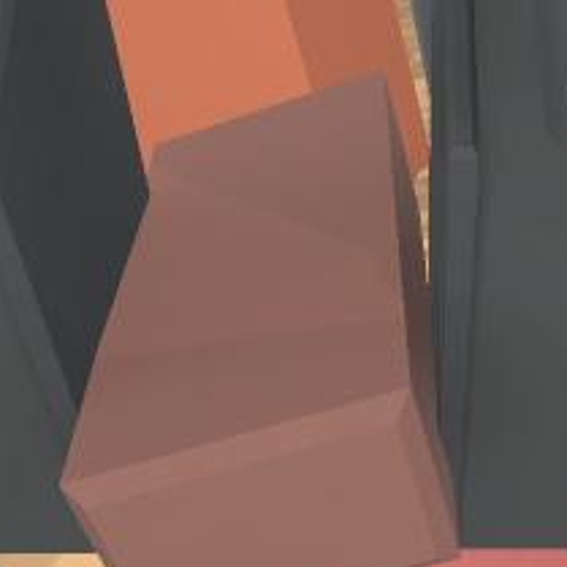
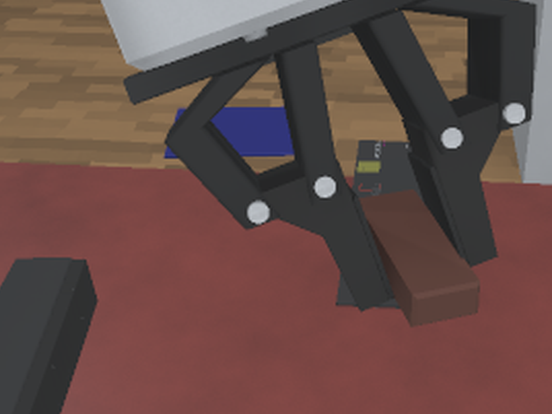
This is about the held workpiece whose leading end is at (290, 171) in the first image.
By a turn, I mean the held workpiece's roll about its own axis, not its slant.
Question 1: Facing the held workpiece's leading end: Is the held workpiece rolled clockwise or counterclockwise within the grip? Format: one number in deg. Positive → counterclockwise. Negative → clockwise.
-15
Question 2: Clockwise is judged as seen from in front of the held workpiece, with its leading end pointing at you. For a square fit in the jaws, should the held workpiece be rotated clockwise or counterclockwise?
Counterclockwise
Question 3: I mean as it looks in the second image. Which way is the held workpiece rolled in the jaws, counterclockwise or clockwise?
Clockwise
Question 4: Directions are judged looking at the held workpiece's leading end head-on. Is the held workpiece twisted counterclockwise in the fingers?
No
